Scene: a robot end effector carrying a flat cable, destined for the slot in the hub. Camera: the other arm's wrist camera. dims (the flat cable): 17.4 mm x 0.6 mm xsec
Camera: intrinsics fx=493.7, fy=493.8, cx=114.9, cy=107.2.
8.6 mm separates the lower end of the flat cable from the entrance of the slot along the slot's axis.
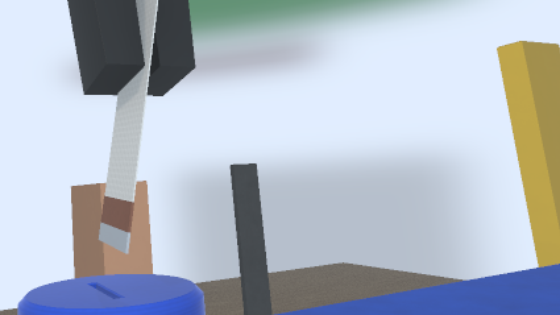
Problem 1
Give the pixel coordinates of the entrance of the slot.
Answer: (104, 289)
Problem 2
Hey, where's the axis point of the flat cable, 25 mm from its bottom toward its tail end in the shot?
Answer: (126, 130)
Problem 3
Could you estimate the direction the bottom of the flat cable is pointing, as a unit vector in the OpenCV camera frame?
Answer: [-0.13, 0.98, -0.15]
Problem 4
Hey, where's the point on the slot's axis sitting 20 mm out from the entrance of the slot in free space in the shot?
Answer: (99, 192)
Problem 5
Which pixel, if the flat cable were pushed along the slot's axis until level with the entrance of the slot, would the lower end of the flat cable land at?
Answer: (114, 288)
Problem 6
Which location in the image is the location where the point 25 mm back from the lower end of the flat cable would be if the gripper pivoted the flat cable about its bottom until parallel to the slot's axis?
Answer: (105, 129)
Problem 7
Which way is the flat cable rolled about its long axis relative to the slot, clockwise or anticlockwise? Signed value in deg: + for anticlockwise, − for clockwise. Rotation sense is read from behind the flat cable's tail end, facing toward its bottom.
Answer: 1
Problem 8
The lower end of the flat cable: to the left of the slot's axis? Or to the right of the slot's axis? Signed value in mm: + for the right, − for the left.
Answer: 2.1
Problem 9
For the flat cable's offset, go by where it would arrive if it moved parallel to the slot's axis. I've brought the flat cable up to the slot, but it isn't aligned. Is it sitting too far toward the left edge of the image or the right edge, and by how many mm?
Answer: The right edge, 2.1 mm
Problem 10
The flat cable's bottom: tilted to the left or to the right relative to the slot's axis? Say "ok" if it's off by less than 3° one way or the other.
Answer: left
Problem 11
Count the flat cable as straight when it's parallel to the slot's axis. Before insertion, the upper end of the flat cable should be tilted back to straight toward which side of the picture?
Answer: Left
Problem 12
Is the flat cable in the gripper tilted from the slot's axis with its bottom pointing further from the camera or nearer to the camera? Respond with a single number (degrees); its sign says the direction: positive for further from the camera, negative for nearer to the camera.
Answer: 1
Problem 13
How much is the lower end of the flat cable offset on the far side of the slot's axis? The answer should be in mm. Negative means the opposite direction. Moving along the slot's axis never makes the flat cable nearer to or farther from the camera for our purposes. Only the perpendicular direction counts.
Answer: 0.8
